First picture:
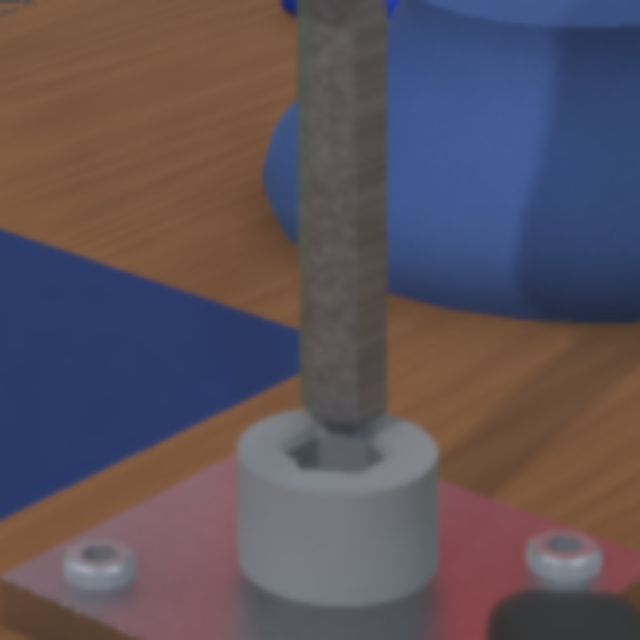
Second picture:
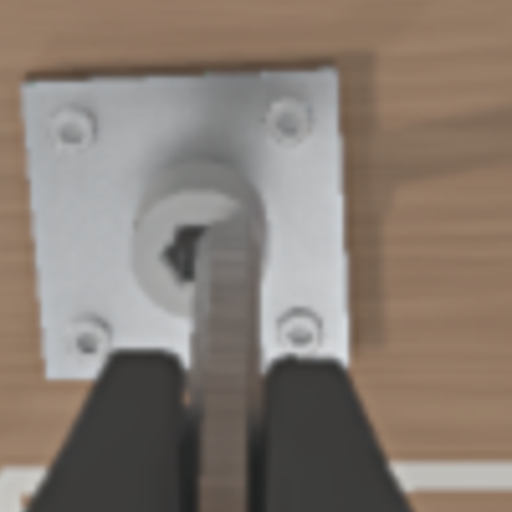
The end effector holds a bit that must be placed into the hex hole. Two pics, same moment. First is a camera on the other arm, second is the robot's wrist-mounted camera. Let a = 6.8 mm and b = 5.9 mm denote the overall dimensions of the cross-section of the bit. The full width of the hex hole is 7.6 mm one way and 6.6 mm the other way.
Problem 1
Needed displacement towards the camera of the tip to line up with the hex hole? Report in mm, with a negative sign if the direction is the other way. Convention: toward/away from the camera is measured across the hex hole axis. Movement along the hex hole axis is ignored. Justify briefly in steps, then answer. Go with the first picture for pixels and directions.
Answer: The first picture: tip at (343, 411), hex hole at (336, 449)
The second picture: tip at (228, 244), hex hole at (199, 256)
Let g be the gap along the axis, d the offset away from the first picture's camera, and s the offset to the right in the first picture
s ≈ 0.6 mm
In the first picture it looks 2.9 mm out along the axis: 0.9 g + 0.43 d = 2.9
In the second picture it looks -1.5 mm out along the axis: 0.4 g - 0.65 d + 0.65 s = -1.5
Solving: g = 1.4 mm, d = 3.8 mm
So: 3.8

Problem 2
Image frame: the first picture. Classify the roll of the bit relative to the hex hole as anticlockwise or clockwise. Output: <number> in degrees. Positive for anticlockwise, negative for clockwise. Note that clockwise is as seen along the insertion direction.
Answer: -4

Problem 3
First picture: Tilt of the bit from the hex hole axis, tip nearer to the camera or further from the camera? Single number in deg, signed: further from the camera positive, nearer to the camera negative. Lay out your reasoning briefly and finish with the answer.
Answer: If it were straight, the bit would be seen about 65° from end-on
It's seen about 65° from end-on
Its back end leans 65 - 65 = 0°
So: 0

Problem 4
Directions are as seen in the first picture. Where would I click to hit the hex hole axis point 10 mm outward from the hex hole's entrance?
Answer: (335, 327)

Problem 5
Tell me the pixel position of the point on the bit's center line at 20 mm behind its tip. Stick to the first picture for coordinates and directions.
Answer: (342, 168)

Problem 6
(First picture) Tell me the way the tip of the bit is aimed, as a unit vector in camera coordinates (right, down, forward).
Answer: [0.04, 0.97, 0.25]

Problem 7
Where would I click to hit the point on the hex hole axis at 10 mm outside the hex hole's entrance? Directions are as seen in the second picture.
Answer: (196, 295)

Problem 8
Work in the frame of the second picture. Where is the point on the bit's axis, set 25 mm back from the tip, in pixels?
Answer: (225, 349)

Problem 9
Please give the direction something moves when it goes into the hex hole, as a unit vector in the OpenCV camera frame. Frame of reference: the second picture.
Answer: [0.08, -0.23, 0.97]

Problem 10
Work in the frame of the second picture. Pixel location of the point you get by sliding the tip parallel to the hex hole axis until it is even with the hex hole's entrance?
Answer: (228, 238)

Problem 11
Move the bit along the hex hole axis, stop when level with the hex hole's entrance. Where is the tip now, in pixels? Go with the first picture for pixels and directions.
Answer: (343, 427)

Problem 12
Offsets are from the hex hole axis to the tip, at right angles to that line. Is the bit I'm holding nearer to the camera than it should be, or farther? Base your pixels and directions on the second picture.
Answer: It's nearer than it should be.

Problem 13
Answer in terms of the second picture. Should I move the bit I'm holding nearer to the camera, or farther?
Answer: I should move it farther.
